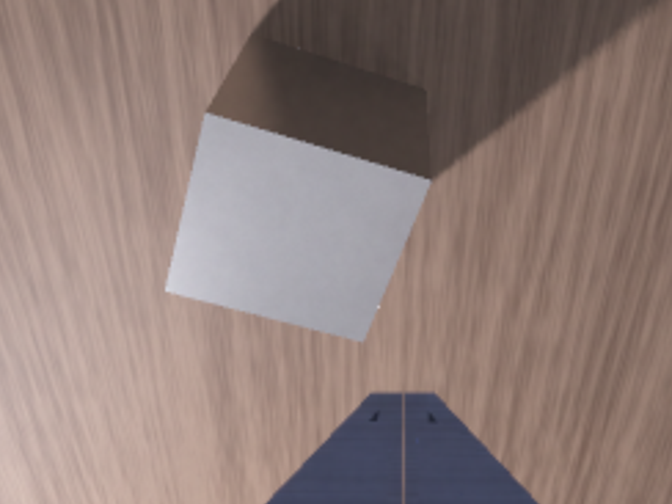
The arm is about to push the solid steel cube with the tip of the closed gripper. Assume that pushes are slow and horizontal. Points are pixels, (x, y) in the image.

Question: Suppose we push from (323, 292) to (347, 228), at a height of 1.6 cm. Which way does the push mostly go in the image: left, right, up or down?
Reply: up

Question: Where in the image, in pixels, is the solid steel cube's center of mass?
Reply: (305, 182)

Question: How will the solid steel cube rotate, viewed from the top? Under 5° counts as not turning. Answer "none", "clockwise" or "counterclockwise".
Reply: counterclockwise
